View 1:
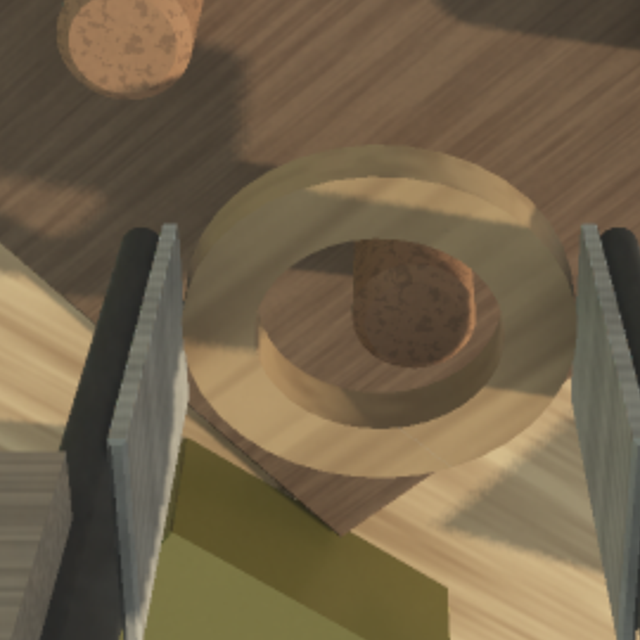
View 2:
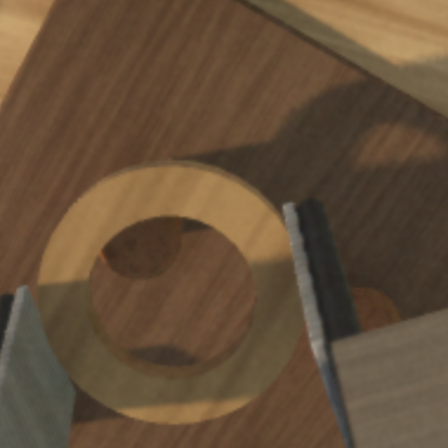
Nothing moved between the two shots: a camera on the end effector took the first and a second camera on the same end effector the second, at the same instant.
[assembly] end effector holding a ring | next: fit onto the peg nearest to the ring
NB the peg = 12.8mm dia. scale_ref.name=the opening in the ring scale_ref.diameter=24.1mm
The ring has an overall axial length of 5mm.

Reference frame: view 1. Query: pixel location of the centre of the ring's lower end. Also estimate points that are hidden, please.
(379, 302)
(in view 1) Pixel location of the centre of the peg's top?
(414, 324)
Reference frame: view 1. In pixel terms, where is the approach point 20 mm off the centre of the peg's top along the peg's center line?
(417, 440)
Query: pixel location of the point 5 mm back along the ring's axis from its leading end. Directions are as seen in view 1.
(379, 335)
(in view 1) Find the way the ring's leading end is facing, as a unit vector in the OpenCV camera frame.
[0.00, -0.63, 0.78]
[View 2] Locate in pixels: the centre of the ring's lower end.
(173, 288)
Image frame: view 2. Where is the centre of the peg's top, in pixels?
(138, 243)
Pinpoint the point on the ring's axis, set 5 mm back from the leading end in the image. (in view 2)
(171, 298)
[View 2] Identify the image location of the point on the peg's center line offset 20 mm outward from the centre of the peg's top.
(130, 297)
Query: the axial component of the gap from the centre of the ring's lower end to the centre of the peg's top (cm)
0.57
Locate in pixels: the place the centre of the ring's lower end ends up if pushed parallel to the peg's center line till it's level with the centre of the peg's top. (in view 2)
(174, 273)
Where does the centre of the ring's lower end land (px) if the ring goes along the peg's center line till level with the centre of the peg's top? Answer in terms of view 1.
(379, 272)
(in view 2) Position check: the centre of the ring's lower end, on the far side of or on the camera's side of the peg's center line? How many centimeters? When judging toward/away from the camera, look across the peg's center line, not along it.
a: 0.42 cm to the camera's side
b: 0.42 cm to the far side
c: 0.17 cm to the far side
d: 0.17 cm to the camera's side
b
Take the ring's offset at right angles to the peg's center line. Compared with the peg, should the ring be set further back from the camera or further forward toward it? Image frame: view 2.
Further forward
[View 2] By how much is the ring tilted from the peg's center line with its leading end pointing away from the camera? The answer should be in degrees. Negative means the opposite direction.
7
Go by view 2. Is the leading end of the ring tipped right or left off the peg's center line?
Right
